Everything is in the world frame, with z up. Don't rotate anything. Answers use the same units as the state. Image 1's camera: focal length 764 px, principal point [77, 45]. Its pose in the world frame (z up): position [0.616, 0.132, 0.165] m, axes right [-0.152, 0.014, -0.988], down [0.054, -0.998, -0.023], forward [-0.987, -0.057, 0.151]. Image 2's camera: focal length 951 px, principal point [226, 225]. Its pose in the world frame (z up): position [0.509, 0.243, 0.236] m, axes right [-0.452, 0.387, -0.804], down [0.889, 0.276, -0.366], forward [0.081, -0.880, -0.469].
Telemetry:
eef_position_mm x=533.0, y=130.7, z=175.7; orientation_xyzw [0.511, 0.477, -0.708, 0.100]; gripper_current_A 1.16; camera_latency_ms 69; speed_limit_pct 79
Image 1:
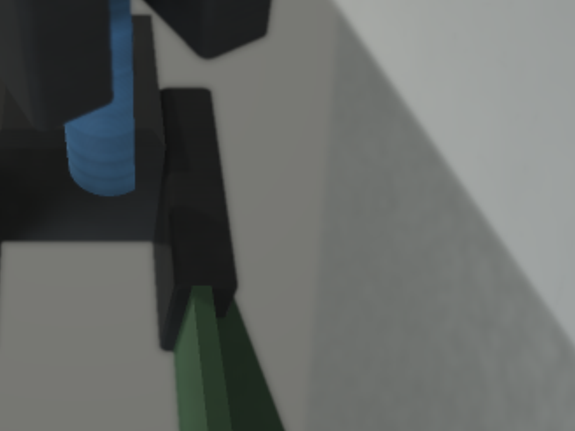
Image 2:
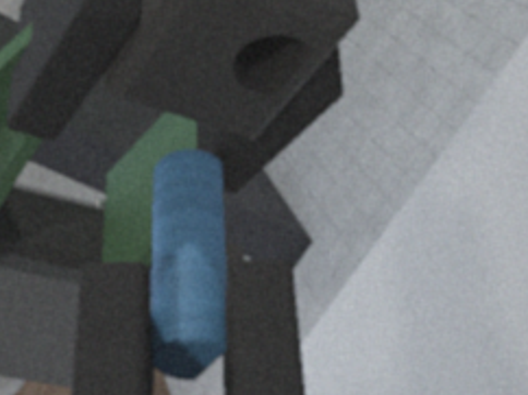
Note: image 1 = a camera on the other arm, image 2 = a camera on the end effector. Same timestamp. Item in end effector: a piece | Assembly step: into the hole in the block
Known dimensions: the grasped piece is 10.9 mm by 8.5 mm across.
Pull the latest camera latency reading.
69 ms
